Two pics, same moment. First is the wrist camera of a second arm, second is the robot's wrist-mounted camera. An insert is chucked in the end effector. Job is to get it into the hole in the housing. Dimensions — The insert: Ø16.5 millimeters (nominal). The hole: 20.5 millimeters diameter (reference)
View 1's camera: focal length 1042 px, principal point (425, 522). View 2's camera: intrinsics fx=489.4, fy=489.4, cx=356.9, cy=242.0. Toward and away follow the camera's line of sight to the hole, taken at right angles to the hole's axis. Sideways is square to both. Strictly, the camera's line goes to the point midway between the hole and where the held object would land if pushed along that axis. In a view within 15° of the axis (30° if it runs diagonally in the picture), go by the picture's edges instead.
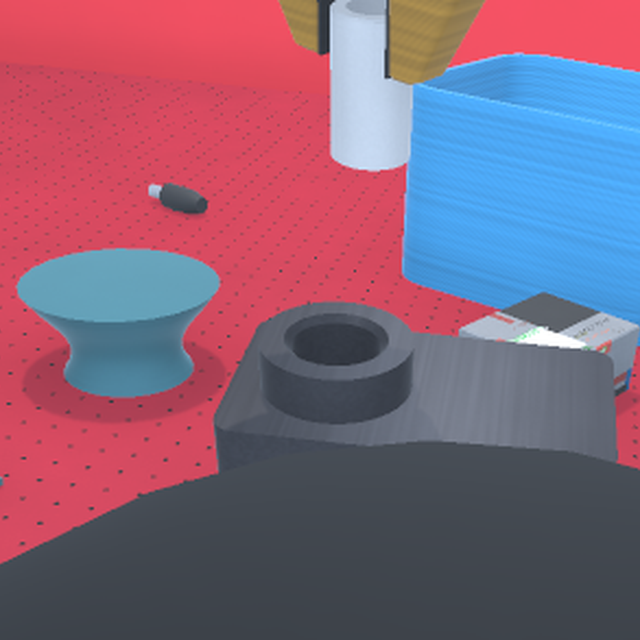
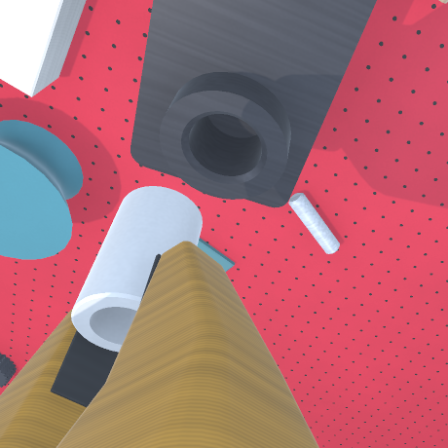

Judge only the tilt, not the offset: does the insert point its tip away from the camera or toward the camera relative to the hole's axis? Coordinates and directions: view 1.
Away
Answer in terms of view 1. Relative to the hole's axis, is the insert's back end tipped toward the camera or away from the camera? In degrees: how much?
3° toward
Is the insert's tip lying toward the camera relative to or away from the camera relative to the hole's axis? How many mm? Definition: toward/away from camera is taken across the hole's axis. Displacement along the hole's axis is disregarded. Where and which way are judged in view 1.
6.4 mm away
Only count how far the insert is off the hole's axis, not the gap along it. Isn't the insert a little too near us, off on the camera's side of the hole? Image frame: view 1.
No
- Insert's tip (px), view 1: (370, 153)
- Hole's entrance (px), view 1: (336, 338)
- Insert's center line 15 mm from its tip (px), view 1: (372, 80)
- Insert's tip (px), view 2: (162, 217)
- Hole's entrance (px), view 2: (224, 149)
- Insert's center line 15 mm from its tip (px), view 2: (144, 268)
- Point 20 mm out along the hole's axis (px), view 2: (210, 192)
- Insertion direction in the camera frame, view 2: [-0.02, -0.68, 0.74]
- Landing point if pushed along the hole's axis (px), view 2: (202, 122)
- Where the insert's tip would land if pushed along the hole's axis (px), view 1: (367, 325)
